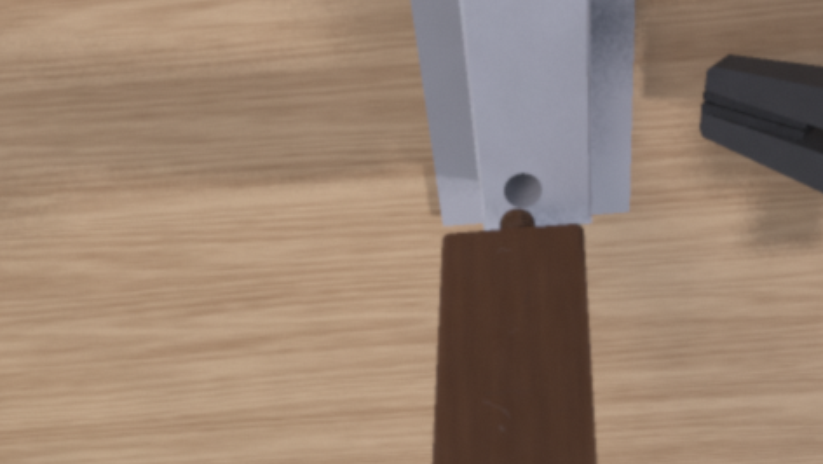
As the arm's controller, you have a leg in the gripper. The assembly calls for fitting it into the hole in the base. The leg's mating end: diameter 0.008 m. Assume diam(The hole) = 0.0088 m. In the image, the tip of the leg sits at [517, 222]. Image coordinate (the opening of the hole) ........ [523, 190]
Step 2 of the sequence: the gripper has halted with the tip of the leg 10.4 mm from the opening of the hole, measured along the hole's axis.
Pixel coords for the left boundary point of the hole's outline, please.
[503, 192]

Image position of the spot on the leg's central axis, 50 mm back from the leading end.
[518, 386]

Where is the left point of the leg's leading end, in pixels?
[500, 223]

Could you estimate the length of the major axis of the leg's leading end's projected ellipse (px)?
35 px

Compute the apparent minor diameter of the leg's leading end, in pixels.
29 px

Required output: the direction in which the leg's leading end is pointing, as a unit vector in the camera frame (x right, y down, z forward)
[0.00, -0.75, 0.67]

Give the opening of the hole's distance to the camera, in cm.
20.3 cm

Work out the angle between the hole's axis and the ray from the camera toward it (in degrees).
29.0 degrees

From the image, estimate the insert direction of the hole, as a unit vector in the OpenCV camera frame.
[-0.02, -0.69, 0.72]

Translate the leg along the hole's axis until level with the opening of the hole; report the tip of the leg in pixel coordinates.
[516, 198]

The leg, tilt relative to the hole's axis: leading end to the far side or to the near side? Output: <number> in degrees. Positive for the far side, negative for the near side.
-4.4

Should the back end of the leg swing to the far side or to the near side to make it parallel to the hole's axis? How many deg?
near side, 4.4 degrees

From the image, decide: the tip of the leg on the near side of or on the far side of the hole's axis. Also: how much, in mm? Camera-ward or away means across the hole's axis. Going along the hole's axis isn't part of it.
far side, 2 mm

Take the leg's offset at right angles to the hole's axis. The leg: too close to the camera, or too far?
Too far

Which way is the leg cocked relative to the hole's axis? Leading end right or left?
right

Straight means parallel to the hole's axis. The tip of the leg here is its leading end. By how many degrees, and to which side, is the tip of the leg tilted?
1.6° to the right
